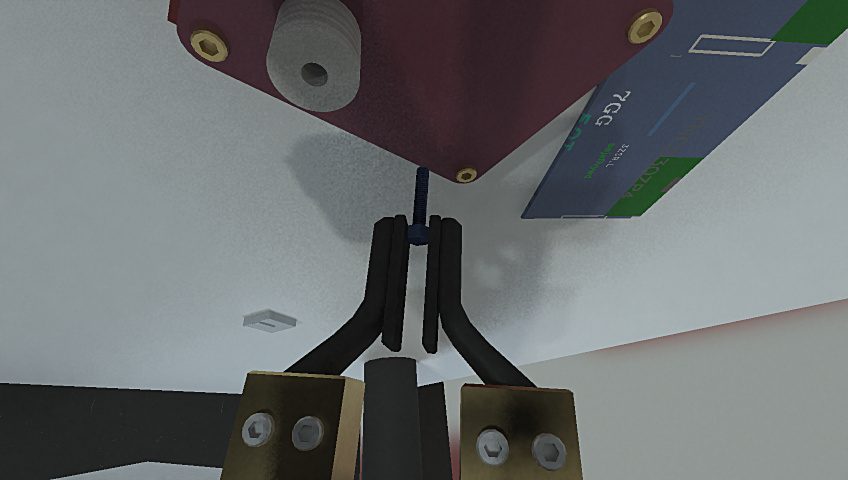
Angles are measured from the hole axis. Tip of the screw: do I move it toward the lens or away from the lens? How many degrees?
Away from the lens, 6°
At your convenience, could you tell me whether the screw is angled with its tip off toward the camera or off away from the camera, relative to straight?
Toward
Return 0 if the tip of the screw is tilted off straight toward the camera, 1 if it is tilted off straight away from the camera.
0
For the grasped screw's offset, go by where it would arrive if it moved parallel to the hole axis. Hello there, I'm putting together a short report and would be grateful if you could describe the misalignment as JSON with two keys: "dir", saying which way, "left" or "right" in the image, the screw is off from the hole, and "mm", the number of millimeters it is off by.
{"dir": "right", "mm": 21.0}
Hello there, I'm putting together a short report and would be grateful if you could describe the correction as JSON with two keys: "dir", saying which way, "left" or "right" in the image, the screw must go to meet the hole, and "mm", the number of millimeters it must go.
{"dir": "left", "mm": 21.0}
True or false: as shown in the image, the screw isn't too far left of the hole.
True
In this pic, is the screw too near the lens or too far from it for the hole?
Too far
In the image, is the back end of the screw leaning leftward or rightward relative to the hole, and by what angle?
Leftward, 7°
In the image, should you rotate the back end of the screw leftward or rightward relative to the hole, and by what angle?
Rightward, 7°
